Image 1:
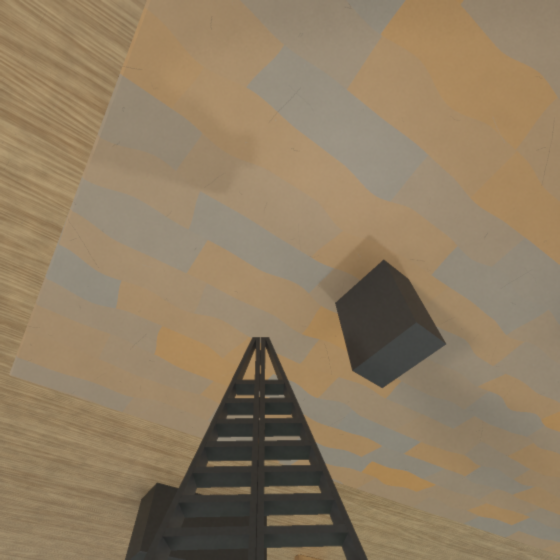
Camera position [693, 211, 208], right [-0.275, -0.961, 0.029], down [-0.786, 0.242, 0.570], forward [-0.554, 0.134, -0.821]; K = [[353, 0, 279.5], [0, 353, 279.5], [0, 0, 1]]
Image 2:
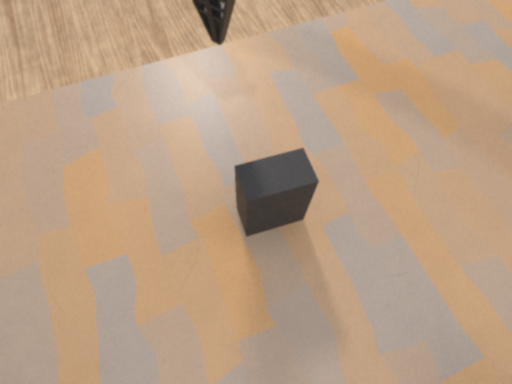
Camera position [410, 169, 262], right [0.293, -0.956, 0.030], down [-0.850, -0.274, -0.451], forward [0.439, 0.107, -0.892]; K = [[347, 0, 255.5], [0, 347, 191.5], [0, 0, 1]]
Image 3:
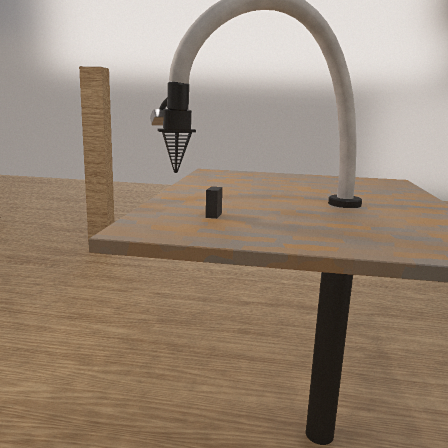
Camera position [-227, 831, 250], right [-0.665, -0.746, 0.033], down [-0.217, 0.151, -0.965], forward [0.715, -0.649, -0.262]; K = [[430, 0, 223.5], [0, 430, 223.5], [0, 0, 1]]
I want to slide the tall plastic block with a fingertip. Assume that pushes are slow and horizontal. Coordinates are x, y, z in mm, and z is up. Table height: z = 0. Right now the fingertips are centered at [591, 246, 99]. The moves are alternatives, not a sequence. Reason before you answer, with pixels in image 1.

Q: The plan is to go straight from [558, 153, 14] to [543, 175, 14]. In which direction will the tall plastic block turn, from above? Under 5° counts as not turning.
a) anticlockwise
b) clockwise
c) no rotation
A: Center of mass: [383, 320]
Path: [416, 250] to [385, 278]
Looking along the push, its line passes 11 mm right of the center of mass.
Pushing on the right turns it counterclockwise.
Answer: a

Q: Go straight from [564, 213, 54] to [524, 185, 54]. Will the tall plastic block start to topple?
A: Center of mass: [383, 320]
Path: [332, 304] to [389, 342]
The push is 54 mm up, and the edge of the base is 14 mm past the center of mass.
Tipping takes table friction over about 0.3, and most tables have more.
Answer: Yes

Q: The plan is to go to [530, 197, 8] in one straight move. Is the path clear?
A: Path of the gripper's tip: [260, 341] to [354, 295]
Height above the table: 99 mm to 8 mm
After 94 mm, a finger hits the tall plastic block at [376, 353].
Answer: No

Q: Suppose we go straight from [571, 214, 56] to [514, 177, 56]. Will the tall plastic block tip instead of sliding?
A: Center of mass: [383, 320]
Path: [328, 298] to [404, 354]
The push is 56 mm up, and the edge of the base is 14 mm past the center of mass.
Tipping takes table friction over about 0.2, and most tables have more.
Answer: Yes.
